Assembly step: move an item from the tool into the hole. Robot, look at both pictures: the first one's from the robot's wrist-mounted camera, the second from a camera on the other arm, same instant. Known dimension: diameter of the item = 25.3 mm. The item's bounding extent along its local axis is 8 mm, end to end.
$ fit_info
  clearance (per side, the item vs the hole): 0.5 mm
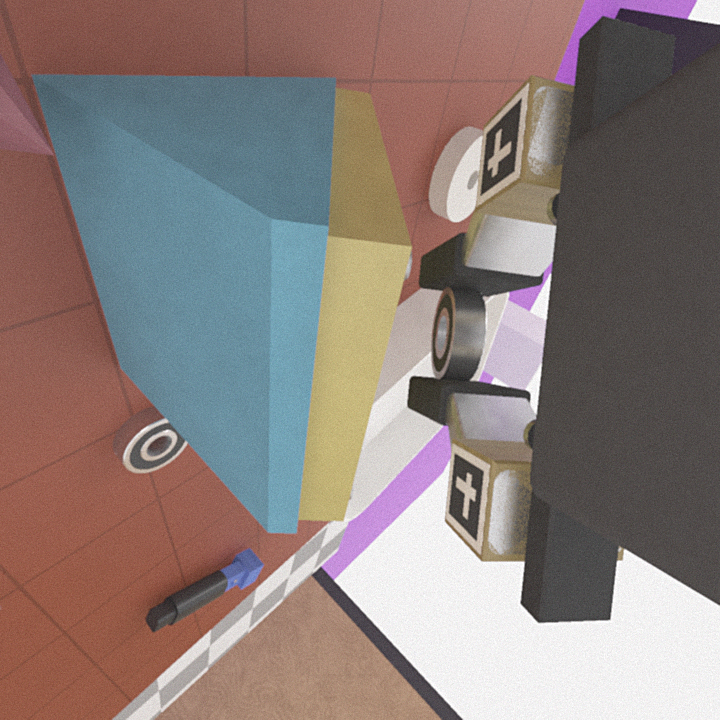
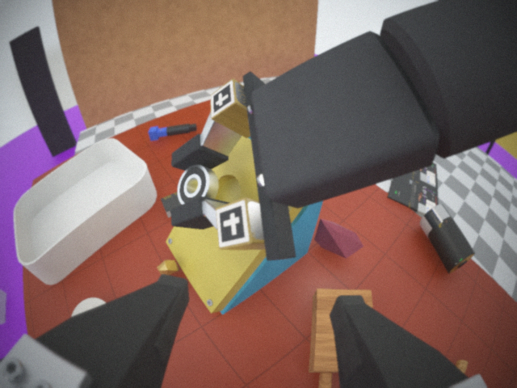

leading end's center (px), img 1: (441, 333)
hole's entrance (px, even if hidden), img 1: (355, 334)
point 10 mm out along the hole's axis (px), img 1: (391, 338)
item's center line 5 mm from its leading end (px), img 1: (459, 335)
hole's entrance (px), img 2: (224, 194)
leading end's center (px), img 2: (201, 189)
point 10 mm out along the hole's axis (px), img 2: (214, 190)
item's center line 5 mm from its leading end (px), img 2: (195, 187)
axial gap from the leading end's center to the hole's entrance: 23.4 mm
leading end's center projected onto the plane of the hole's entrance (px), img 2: (227, 196)
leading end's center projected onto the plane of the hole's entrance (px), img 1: (357, 324)
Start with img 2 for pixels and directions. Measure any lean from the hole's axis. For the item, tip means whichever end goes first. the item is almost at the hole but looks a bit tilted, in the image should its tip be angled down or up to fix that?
its tip should be angled up.
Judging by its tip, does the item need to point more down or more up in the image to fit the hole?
up
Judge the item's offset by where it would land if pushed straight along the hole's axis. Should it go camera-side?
No.
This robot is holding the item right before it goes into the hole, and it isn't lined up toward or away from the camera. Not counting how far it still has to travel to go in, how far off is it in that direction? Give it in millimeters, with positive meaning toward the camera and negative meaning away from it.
+3.3 mm
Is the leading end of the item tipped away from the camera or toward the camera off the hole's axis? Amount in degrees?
away, 4°
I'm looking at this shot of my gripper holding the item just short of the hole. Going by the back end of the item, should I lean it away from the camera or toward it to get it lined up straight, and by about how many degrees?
Away from the camera, 4°
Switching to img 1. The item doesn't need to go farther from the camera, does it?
Yes, it does.
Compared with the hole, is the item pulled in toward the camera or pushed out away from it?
Pulled in
